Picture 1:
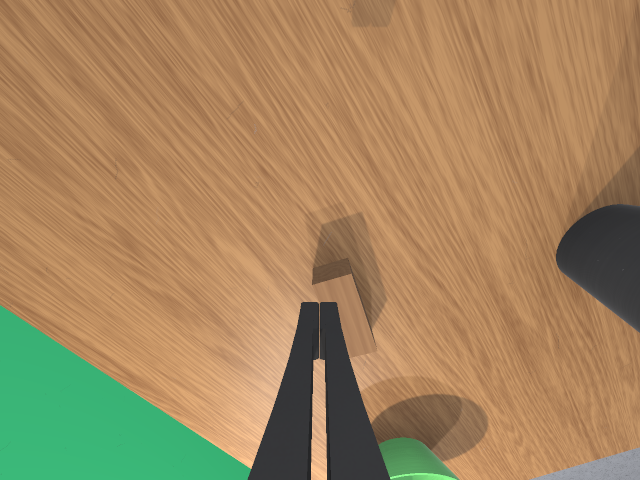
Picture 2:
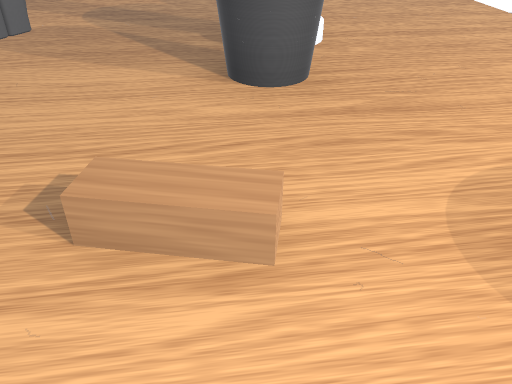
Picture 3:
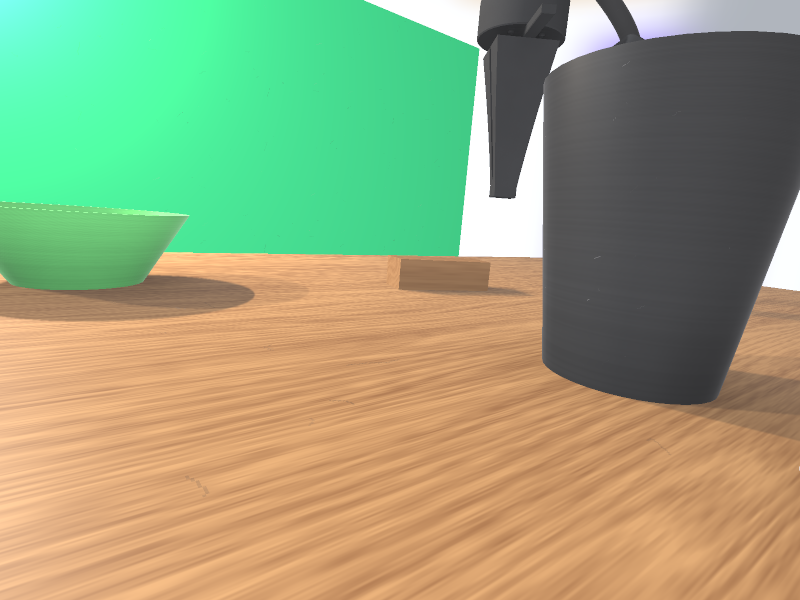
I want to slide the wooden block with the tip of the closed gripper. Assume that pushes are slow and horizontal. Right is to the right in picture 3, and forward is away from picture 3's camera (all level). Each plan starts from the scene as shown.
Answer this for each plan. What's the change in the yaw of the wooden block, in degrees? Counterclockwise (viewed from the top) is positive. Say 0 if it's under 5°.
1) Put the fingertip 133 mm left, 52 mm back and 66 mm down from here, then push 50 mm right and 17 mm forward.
0
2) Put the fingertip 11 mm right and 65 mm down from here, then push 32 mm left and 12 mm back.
0
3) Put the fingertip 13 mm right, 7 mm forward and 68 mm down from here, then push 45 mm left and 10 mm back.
9
